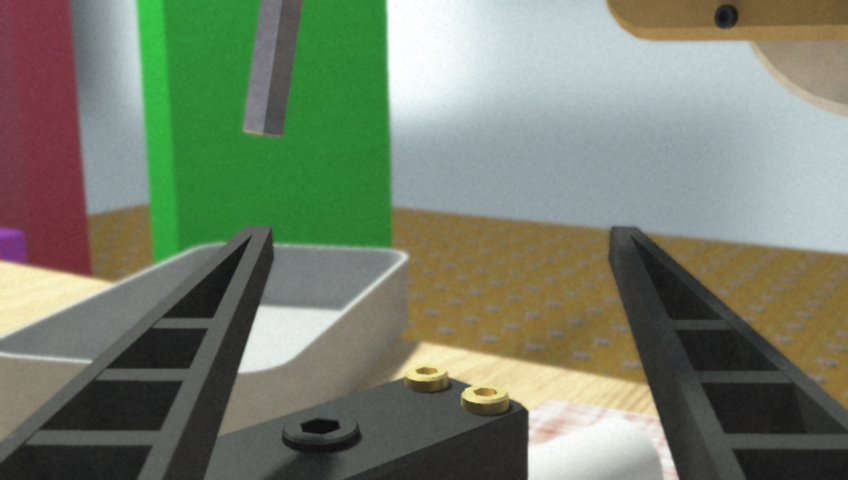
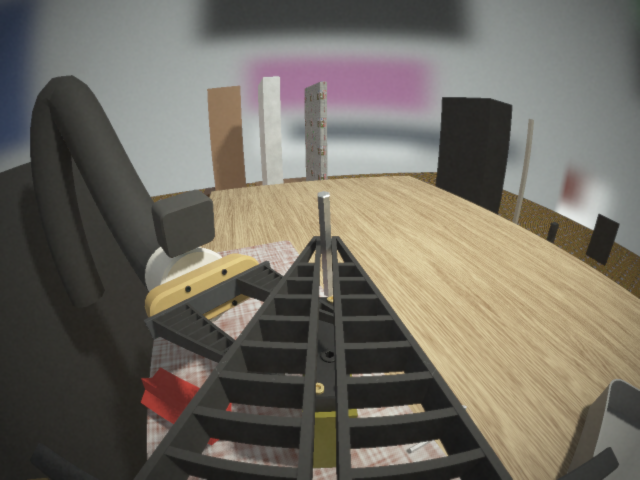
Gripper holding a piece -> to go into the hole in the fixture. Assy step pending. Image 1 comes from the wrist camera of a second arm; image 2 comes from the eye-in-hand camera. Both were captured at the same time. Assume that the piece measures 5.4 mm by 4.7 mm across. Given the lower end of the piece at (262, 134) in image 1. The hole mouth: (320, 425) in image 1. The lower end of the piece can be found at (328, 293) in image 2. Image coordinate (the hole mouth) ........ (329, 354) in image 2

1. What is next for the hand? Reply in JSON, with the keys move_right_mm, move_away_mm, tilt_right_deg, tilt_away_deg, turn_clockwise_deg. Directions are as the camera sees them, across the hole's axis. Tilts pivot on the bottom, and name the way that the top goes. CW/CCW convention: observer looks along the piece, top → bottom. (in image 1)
{"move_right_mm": 5.8, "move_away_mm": 4.6, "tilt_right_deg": -11, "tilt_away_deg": -4, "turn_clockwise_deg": -3}
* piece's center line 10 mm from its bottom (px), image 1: (274, 50)
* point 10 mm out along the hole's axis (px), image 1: (318, 353)
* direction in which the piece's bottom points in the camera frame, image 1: [-0.16, 0.98, 0.12]
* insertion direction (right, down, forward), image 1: [0.01, 0.98, 0.20]
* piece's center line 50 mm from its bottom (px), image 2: (324, 208)
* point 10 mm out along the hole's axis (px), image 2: (329, 342)
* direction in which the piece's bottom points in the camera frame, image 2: [0.05, 0.81, 0.59]
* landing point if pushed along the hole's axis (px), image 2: (328, 345)
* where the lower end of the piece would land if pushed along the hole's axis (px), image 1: (276, 442)
